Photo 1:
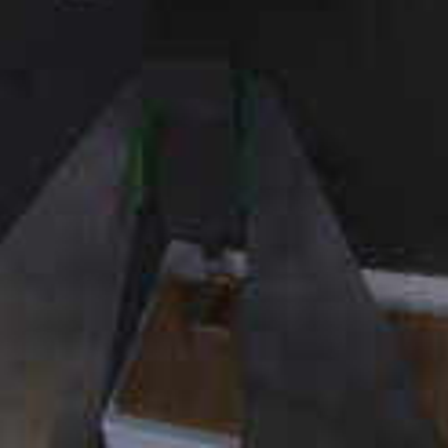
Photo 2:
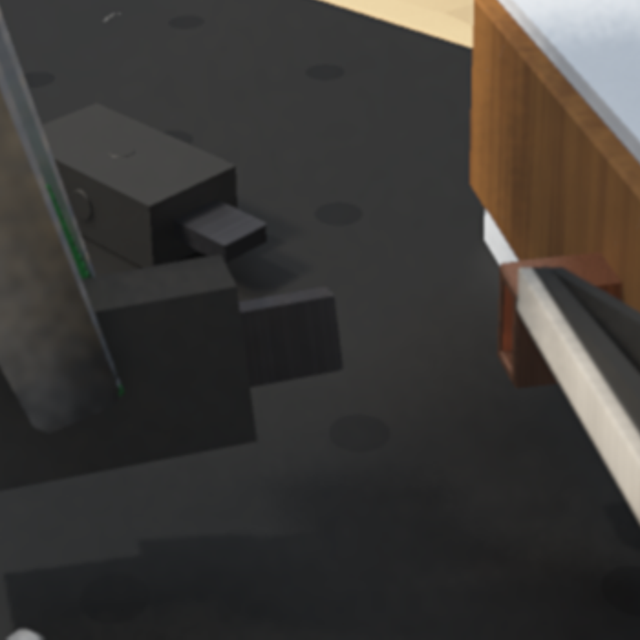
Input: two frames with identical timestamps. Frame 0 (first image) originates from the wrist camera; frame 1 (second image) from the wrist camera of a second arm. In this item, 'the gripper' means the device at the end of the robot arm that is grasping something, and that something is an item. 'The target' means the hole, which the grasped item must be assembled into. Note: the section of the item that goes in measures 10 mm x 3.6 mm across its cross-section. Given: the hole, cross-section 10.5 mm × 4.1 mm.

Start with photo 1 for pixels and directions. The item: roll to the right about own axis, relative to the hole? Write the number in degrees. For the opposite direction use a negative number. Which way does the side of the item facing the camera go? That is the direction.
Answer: 12.5

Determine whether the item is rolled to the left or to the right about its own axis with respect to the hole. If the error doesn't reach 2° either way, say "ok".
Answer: right

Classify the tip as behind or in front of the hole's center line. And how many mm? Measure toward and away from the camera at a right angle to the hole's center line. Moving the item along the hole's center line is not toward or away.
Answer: 2.2 mm in front

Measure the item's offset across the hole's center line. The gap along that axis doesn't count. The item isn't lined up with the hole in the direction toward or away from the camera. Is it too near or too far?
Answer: Too near

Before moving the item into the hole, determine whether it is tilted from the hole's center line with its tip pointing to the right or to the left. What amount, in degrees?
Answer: 1.4° right

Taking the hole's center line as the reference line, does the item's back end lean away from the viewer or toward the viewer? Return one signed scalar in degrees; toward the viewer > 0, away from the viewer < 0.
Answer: -3.7

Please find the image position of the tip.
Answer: (215, 241)

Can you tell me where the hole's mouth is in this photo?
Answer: (219, 300)

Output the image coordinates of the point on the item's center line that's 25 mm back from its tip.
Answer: (203, 143)

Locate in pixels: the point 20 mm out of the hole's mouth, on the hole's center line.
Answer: (214, 239)

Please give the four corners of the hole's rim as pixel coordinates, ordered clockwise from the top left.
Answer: (215, 278), (236, 281), (223, 323), (201, 319)

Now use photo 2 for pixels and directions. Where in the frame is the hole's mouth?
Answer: (506, 325)

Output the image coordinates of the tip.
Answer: (335, 327)

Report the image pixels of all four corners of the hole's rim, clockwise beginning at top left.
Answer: (502, 281), (512, 298), (510, 369), (500, 351)

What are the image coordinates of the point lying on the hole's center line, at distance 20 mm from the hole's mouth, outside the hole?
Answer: (353, 342)

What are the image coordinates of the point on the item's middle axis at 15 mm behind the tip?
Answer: (220, 349)

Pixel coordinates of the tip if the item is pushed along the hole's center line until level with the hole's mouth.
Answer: (505, 309)

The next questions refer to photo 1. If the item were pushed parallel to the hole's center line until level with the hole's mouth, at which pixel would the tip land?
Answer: (220, 309)

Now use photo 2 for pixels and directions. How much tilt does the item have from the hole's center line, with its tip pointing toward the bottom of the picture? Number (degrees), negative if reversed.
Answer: -3.9

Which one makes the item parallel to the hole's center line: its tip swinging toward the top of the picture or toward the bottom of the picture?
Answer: down
